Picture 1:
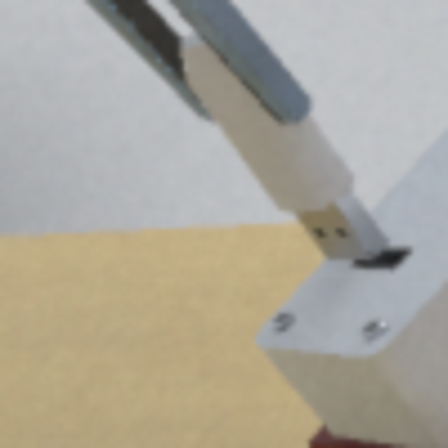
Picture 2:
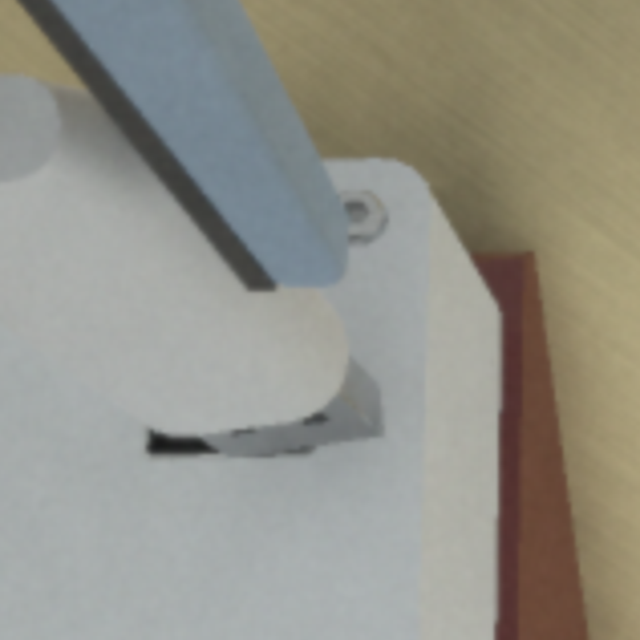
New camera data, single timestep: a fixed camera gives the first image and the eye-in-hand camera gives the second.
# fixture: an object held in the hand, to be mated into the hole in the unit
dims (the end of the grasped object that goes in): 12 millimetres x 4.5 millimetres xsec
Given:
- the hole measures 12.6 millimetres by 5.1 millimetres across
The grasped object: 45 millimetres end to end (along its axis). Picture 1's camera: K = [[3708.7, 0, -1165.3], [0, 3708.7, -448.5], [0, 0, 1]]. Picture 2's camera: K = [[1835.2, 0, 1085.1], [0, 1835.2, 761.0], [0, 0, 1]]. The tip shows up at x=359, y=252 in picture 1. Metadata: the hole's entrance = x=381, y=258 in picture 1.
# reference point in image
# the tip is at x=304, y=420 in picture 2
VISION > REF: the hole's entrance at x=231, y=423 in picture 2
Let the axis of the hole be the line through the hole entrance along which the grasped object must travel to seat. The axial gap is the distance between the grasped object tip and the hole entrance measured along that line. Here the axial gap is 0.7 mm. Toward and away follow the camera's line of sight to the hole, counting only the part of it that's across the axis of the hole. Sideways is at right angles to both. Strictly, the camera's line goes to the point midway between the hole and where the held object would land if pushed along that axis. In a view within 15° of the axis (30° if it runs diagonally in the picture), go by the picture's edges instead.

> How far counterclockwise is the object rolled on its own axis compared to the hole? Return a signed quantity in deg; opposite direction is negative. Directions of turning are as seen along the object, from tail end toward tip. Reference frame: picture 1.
6
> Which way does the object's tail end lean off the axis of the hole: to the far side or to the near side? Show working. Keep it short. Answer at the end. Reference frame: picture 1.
Tip at x=359, y=252
30 mm back along its center line: x=256, y=108
If it were straight, that would be at x=245, y=118
The difference has a component of 1.9 px to the far side
At about 2.24 px/mm, that's 1.9 / 2.24 = 0.8 mm
Its tail end leans asin(0.8 / 30) = 2° that way, so its tip points to the near side
Final answer: Far side
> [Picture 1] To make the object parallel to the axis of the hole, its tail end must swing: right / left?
Left
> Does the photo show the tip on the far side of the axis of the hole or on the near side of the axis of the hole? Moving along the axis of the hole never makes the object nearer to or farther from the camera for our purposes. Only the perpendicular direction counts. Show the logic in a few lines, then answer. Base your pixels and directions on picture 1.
Picture 1: tip at x=359, y=252, hole at x=381, y=258
Picture 2: tip at x=304, y=420, hole at x=231, y=423
Let g be the gap along the axis, d the offset away from picture 1's camera, and s the offset to the right in picture 1
s ≈ -2.2 mm
In picture 1 it looks 2.8 mm out along the axis: 0.92 g + 0.4 d = 2.8
In picture 2 it looks -3.2 mm out along the axis: 0.53 g - 0.79 d - 0.31 s = -3.2
Solving: g = 0.7 mm, d = 5.4 mm
Final answer: Far side
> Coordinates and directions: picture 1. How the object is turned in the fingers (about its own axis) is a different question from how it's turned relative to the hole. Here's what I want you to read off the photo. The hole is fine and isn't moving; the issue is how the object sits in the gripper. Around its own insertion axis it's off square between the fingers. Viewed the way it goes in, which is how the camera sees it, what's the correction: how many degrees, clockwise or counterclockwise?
6 degrees clockwise
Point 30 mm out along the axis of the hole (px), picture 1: x=266, y=123
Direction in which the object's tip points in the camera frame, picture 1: [0.58, 0.81, 0.01]
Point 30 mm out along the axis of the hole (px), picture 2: x=26, y=222
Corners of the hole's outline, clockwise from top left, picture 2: x=150, y=395, x=315, y=389, x=312, y=450, x=146, y=456
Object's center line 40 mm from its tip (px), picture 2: x=22, y=179
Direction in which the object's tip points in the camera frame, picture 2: [-0.03, 0.15, 0.99]
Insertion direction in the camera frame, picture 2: [-0.03, 0.23, 0.97]
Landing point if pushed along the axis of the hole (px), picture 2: x=307, y=424
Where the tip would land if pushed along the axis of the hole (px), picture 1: x=361, y=255
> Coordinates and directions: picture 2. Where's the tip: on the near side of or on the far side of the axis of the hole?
Near side
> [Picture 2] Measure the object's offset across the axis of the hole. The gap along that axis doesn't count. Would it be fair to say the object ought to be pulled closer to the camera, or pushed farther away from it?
pushed
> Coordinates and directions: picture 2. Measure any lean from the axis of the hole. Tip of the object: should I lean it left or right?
Left.
